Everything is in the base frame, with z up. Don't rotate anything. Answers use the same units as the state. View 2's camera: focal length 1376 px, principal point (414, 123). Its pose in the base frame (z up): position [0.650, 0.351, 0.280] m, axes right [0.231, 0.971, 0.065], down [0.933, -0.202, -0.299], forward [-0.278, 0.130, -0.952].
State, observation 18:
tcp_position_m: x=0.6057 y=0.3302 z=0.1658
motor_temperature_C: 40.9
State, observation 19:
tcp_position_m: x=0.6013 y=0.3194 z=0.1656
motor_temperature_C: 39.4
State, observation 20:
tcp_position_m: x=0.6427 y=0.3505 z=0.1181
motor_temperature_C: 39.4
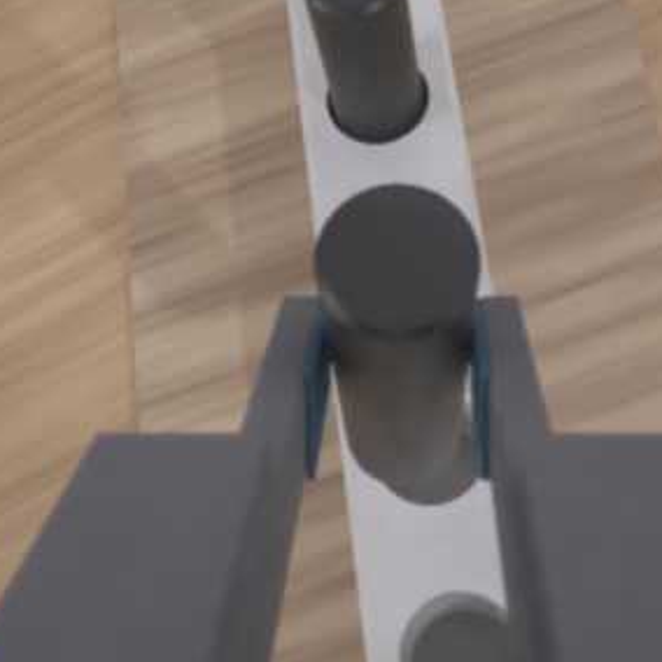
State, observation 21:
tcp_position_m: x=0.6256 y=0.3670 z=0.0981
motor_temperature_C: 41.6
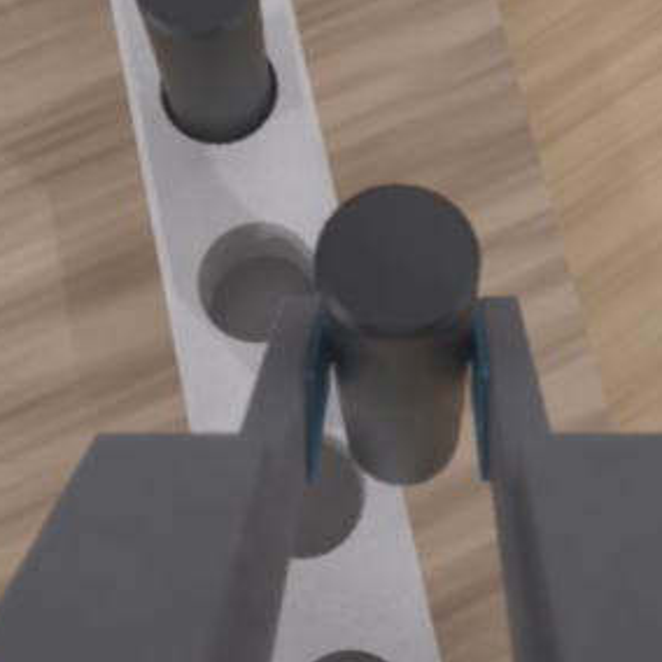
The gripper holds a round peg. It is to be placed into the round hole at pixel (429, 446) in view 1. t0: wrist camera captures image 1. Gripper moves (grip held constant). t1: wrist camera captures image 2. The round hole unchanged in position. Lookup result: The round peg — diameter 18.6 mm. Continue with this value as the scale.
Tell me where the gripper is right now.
x=0.6256 y=0.3670 z=0.0981

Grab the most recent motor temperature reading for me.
41.6 C
